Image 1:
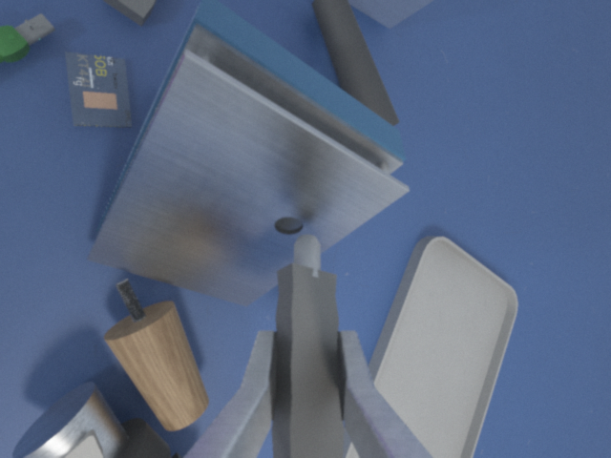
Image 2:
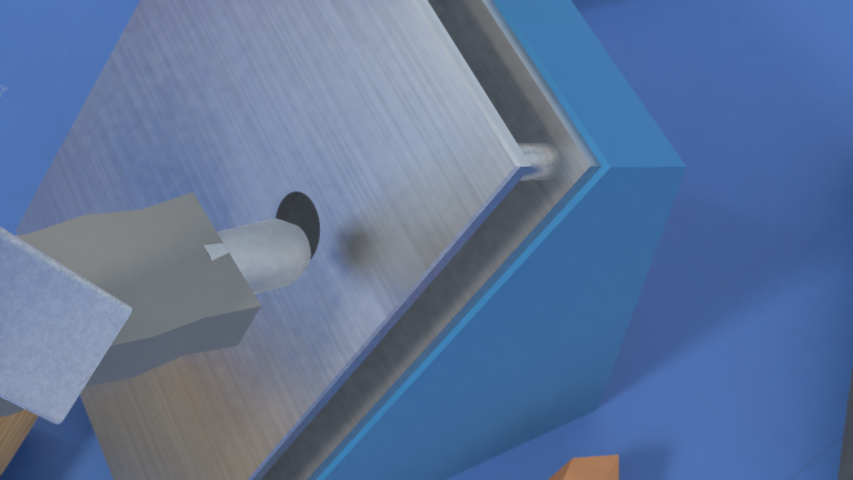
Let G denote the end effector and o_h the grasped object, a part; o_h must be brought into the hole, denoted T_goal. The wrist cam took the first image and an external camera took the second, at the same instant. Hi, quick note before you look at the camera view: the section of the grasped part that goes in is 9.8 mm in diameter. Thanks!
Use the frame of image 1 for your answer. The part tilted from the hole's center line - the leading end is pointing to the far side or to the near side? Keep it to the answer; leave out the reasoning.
near side
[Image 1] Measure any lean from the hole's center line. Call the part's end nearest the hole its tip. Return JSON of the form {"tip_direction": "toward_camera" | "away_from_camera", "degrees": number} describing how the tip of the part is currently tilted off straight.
{"tip_direction": "toward_camera", "degrees": 10}
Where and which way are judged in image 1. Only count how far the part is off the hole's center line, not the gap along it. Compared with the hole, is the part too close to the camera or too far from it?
Too far
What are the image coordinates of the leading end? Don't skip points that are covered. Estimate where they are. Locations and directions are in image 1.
[307, 238]
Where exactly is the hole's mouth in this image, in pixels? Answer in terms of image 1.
[288, 226]
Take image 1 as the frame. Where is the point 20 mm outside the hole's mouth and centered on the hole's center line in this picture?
[287, 270]
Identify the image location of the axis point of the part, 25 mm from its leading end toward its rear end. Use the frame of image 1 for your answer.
[307, 302]
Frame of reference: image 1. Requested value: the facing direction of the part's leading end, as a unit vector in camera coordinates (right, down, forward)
[0.00, -0.89, 0.46]
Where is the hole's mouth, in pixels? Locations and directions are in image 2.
[297, 228]
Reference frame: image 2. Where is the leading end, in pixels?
[296, 247]
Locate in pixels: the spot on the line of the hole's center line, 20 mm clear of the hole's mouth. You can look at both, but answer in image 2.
[184, 233]
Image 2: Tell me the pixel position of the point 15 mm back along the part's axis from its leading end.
[208, 270]
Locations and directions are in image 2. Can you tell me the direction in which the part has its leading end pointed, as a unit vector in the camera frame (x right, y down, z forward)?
[0.75, -0.20, 0.64]
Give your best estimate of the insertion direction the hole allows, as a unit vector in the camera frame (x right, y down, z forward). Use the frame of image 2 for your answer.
[0.73, -0.03, 0.68]
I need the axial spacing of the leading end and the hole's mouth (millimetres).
5.3 mm
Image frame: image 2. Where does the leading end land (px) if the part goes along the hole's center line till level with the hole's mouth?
[325, 246]
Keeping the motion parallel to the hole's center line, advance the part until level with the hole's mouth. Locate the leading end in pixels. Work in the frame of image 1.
[307, 227]
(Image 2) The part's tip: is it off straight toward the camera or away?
Toward, by 3°.
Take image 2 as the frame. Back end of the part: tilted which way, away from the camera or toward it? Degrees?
Away from the camera, 3°
